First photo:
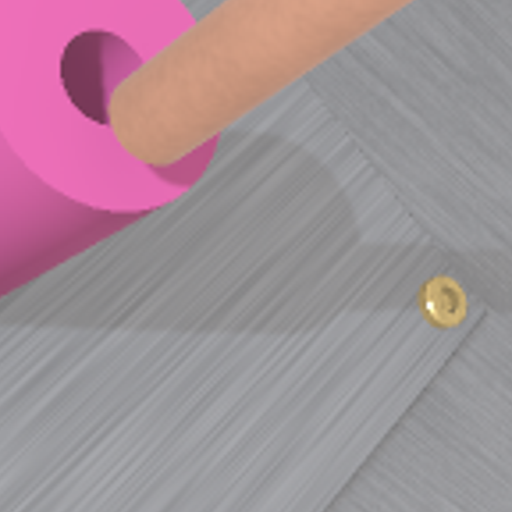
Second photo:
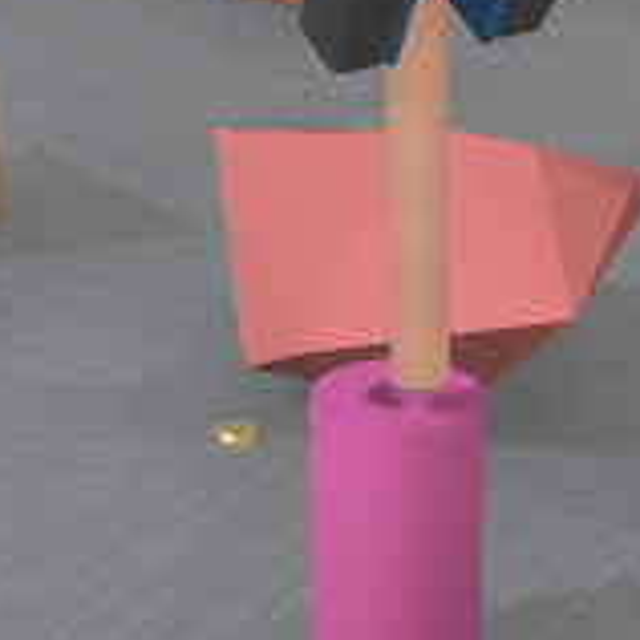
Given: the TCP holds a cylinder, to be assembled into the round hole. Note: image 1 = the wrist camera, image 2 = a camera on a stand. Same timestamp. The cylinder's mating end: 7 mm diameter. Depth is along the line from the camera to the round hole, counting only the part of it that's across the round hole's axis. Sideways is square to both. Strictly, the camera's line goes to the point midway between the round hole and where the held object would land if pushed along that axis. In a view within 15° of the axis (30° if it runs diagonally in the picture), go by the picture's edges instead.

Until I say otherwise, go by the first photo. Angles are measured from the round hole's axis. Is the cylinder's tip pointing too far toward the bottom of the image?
Yes
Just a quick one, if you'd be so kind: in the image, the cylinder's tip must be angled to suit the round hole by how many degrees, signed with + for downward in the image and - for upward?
-1.8°
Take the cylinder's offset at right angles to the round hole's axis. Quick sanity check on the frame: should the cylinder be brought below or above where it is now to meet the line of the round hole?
Above
